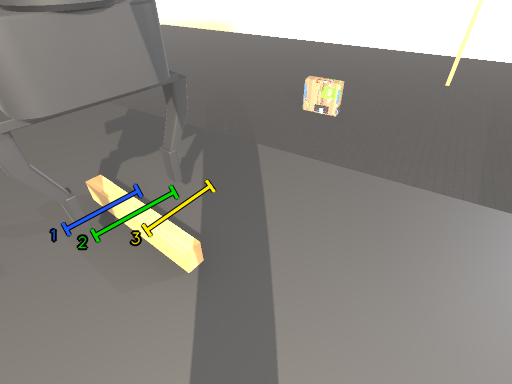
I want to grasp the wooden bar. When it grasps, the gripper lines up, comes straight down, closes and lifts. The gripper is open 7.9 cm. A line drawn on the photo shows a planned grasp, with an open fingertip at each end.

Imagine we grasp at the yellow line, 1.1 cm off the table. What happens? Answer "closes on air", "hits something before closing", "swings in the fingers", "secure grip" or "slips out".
hits something before closing
